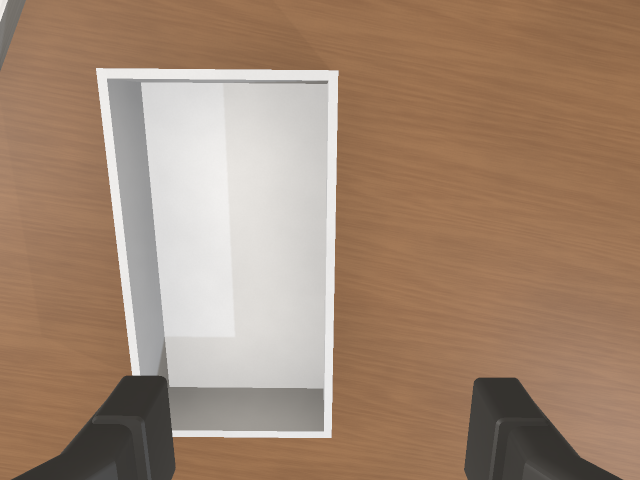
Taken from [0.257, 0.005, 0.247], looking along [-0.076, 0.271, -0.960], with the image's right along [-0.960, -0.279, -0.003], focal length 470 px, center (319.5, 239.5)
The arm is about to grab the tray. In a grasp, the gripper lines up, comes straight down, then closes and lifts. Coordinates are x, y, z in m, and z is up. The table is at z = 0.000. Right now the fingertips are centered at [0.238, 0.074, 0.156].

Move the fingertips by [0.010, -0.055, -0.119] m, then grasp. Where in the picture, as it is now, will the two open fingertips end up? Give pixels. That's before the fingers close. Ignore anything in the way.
[255, 139] and [409, 140]

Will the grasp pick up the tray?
Yes

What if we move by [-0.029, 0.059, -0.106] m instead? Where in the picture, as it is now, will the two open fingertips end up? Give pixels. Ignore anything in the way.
[273, 392] and [414, 393]

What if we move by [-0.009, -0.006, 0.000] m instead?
[215, 412] and [514, 413]

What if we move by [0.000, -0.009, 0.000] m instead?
[179, 392] and [482, 393]

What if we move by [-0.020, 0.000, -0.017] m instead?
[265, 401] and [519, 402]
